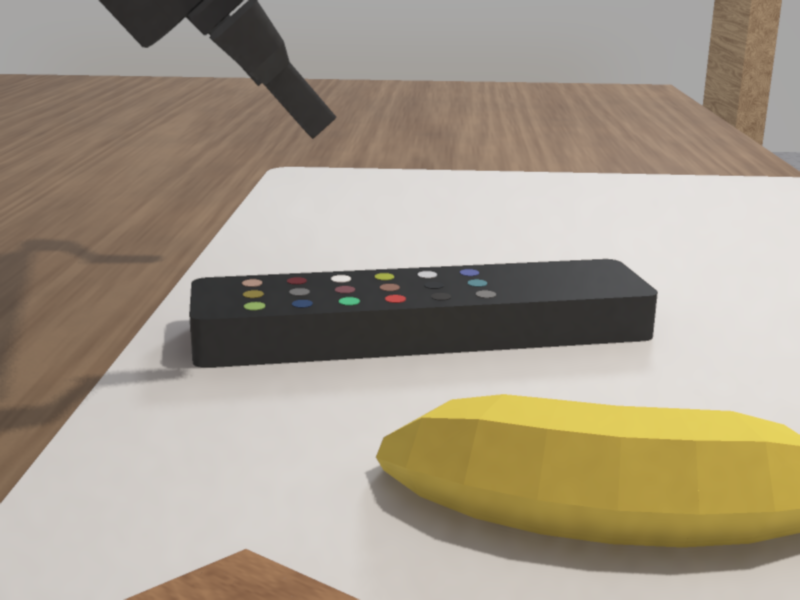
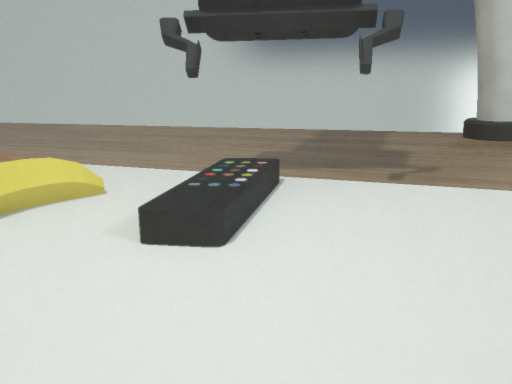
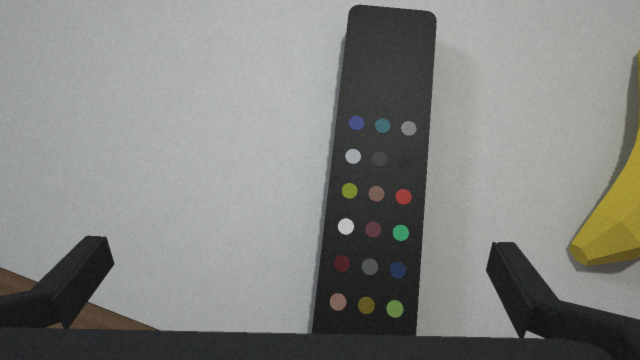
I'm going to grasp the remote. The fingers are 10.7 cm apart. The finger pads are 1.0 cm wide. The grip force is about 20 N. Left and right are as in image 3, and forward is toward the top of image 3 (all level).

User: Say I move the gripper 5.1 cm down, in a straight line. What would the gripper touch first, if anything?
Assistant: Nothing

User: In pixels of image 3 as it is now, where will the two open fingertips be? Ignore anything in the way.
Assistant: [176, 255] and [440, 259]
